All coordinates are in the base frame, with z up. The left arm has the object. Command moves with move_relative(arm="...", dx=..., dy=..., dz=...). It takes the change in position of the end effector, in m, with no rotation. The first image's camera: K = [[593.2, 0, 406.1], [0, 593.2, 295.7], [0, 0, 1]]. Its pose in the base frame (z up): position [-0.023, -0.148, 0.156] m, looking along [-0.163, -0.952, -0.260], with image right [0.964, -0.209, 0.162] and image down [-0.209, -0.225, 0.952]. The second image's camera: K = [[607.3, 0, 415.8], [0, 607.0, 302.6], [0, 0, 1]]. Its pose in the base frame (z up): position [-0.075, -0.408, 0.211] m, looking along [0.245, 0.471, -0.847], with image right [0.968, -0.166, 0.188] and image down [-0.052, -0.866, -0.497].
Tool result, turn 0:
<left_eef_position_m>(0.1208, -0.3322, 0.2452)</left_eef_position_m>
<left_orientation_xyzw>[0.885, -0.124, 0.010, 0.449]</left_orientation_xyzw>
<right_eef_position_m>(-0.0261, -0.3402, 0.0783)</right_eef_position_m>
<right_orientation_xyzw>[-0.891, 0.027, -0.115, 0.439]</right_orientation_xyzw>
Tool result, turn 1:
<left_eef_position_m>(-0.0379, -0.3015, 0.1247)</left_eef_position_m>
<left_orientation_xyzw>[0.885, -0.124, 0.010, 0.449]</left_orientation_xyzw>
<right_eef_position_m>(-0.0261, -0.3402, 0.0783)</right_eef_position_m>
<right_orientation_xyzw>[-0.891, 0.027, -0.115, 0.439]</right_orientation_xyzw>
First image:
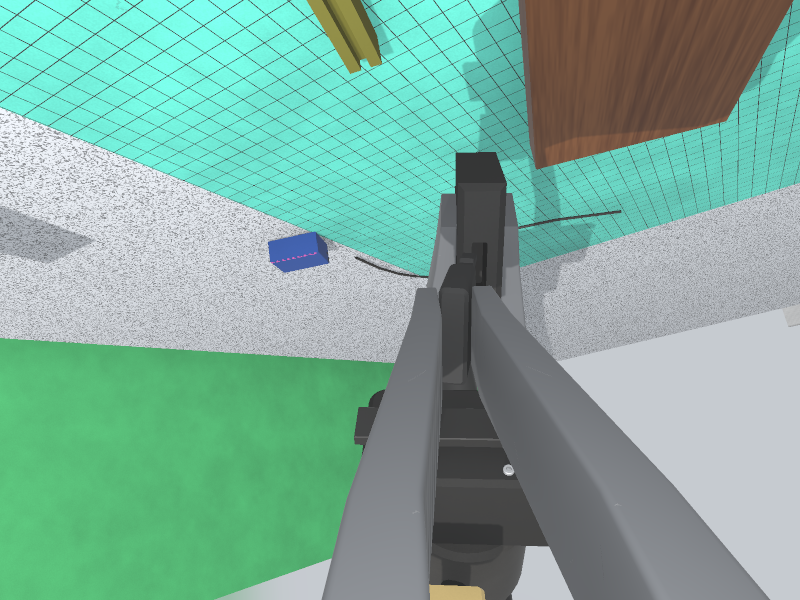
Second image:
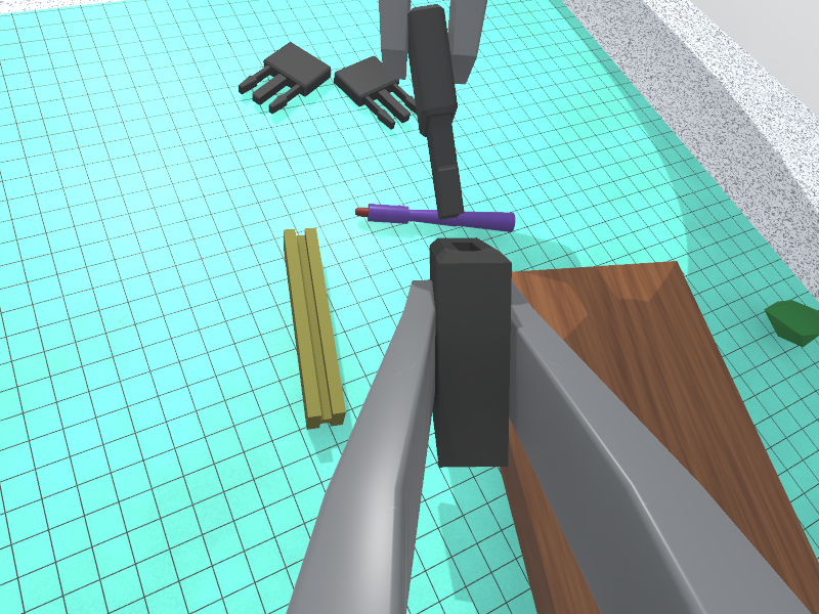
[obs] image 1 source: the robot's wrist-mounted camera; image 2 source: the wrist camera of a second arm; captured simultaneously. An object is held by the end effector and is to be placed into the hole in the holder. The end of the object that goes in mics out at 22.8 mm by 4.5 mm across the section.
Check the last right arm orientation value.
[-0.891, 0.027, -0.115, 0.439]

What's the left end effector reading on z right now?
0.1247

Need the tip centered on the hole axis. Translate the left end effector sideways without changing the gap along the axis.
move_relative(arm="left", dx=0.0033, dy=-0.0006, dz=0.0007)

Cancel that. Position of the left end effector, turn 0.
(0.1208, -0.3322, 0.2452)
